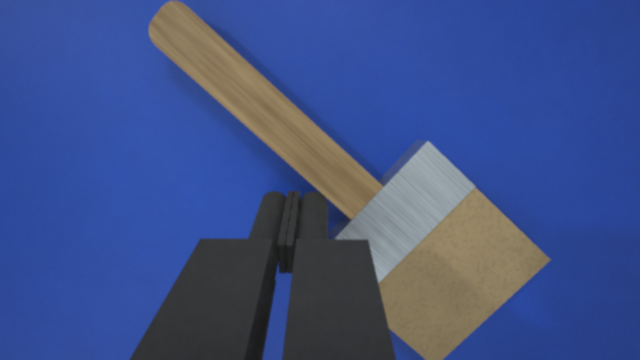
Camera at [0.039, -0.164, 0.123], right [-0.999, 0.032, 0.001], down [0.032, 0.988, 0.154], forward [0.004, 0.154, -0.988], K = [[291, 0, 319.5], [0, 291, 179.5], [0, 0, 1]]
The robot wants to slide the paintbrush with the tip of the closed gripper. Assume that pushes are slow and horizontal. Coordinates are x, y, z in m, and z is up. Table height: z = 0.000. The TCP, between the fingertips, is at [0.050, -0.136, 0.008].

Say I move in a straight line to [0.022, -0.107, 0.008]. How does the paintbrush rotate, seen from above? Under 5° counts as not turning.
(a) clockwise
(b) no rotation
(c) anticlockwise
c
